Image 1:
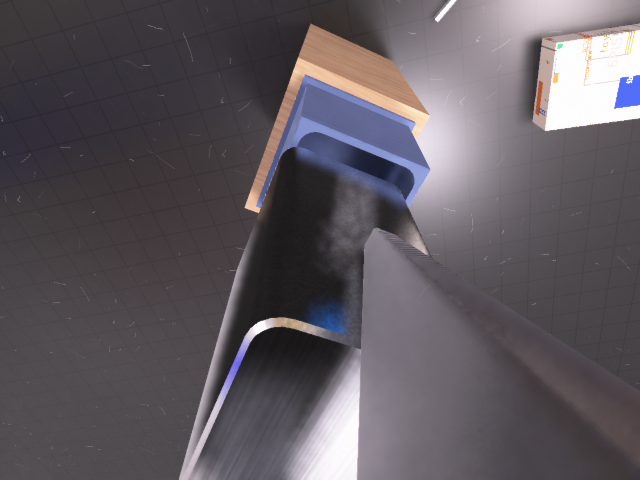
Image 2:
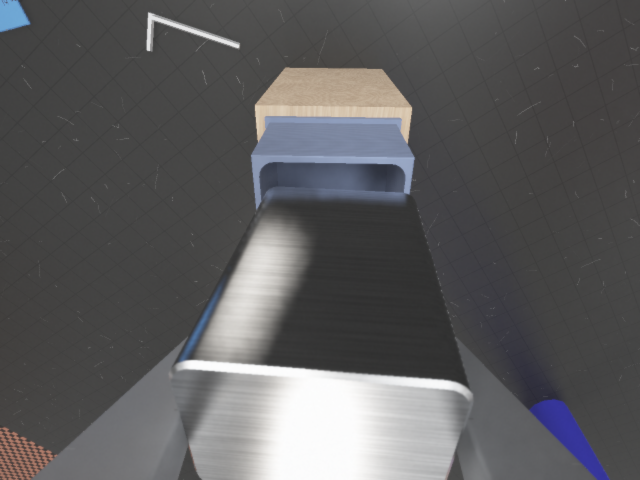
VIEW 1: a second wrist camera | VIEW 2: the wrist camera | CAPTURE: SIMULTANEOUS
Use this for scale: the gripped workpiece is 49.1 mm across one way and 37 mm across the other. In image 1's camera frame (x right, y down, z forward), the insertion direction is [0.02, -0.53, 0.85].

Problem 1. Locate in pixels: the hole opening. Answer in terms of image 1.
[331, 218]
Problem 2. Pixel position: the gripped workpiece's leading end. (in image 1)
[315, 236]
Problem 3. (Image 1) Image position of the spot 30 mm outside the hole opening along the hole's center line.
[331, 274]
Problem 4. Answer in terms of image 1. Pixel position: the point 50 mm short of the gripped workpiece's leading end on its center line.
[317, 356]
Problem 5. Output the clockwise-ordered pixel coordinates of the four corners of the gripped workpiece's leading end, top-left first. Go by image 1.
[288, 144], [403, 190], [336, 311], [235, 278]
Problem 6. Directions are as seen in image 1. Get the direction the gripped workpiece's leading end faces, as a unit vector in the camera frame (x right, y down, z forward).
[-0.02, -0.49, 0.87]
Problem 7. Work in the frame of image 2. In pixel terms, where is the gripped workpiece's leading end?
[337, 238]
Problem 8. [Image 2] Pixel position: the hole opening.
[331, 213]
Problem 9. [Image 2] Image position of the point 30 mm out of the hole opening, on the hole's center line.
[330, 260]
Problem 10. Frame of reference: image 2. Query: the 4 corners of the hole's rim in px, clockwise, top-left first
[257, 161], [407, 164], [395, 258], [266, 255]
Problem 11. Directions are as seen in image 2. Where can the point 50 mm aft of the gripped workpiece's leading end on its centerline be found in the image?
[326, 348]
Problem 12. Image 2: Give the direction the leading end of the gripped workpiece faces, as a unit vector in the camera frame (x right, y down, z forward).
[0.08, -0.52, 0.85]
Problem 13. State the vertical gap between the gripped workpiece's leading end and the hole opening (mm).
10.4 mm
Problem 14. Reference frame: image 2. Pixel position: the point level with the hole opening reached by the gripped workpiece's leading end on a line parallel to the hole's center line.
[337, 224]
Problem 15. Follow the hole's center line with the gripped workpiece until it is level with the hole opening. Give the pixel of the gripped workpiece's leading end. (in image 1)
[316, 220]
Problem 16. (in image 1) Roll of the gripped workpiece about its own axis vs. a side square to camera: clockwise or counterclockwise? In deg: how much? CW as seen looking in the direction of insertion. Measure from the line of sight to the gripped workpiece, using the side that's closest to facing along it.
clockwise, 23 degrees
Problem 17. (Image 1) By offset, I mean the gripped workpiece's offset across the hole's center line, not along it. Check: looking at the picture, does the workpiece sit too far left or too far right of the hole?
Too far left
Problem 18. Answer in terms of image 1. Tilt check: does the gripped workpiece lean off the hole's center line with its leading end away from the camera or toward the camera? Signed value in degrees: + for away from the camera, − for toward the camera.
+3
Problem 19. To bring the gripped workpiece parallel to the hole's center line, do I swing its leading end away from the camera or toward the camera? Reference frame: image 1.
toward
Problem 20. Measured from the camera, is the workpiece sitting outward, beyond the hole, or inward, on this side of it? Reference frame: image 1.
Outward
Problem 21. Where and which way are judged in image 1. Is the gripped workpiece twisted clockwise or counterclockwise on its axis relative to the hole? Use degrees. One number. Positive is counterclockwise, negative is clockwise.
-1
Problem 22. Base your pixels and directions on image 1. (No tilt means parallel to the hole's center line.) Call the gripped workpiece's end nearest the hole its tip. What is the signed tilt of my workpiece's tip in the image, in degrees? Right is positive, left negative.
-2°
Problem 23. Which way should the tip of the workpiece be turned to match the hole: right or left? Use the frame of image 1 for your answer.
Right
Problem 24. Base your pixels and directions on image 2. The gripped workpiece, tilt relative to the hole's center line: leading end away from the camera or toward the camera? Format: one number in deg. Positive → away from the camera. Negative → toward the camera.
+1
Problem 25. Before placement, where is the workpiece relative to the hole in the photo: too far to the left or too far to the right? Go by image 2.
It's too far to the right.
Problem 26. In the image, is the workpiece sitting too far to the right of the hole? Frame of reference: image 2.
Yes
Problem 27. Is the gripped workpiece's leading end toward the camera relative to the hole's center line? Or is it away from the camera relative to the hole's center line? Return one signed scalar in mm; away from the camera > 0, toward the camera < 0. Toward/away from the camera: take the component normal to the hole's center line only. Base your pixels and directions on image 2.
+4.4
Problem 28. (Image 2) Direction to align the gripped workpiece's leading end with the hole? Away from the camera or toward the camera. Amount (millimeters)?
toward, 4.4 mm
